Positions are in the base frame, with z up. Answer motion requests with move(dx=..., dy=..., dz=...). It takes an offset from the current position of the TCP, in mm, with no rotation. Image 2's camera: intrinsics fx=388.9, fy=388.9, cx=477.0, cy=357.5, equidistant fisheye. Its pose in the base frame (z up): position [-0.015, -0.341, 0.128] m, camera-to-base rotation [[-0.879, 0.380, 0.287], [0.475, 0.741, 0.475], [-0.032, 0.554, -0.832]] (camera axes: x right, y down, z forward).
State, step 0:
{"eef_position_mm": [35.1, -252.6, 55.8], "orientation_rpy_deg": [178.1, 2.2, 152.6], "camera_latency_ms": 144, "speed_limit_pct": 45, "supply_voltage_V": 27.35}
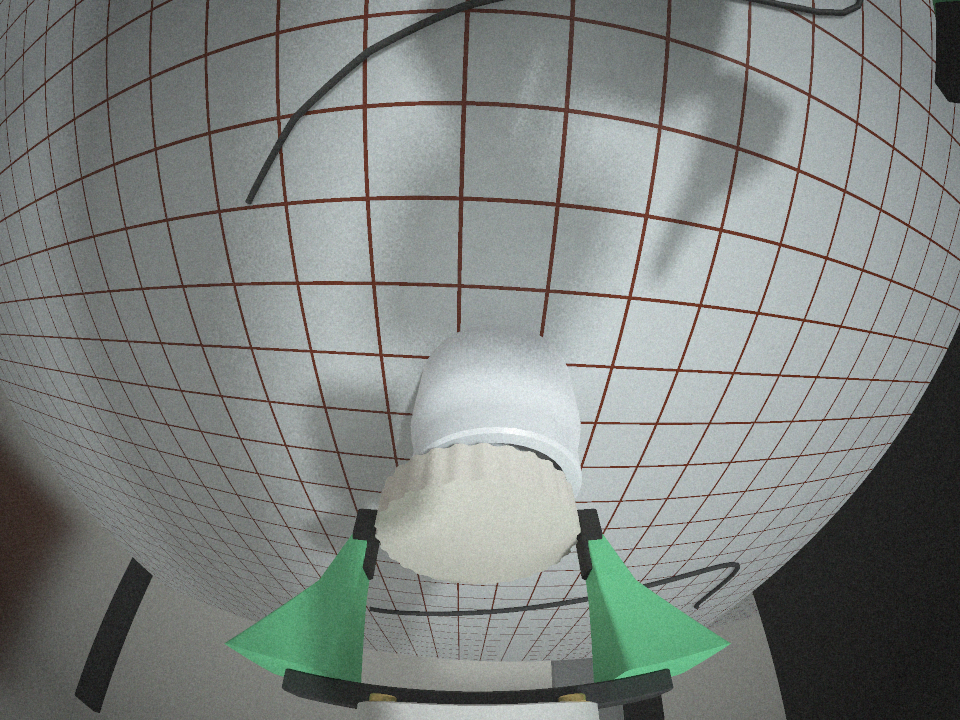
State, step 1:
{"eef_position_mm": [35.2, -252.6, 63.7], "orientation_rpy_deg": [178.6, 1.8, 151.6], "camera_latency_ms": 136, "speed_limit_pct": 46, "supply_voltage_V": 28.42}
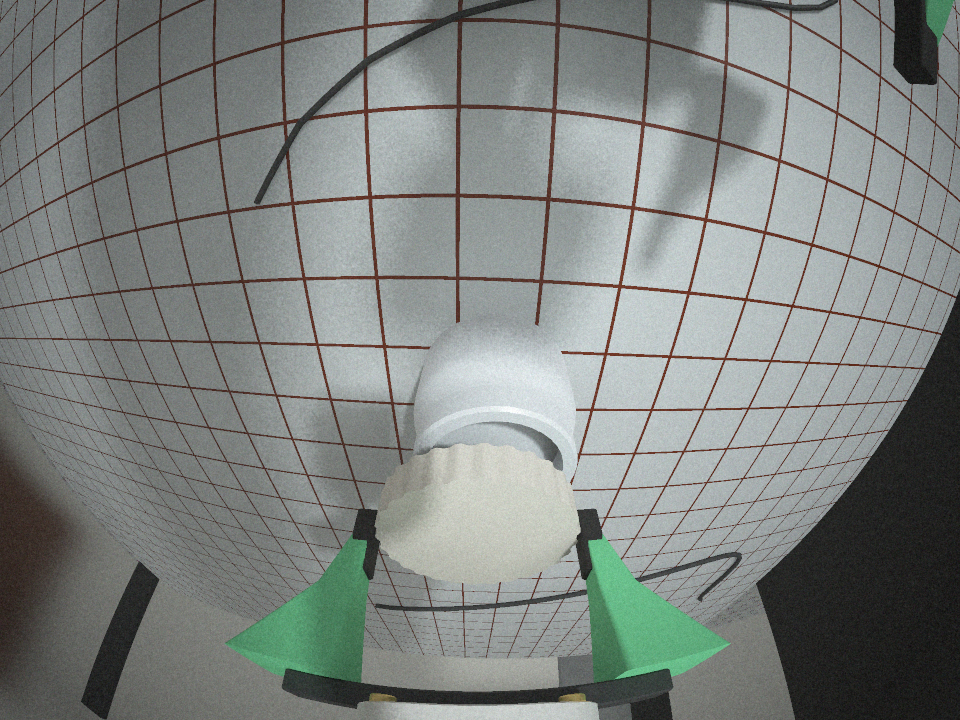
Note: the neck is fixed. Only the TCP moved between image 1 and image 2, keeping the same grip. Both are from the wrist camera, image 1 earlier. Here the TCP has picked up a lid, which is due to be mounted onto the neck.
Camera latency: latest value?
136 ms
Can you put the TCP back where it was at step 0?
move(dx=-0.1, dy=0.0, dz=-7.9)
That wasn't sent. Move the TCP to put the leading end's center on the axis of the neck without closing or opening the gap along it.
move(dx=-7.1, dy=-2.4, dz=0.0)
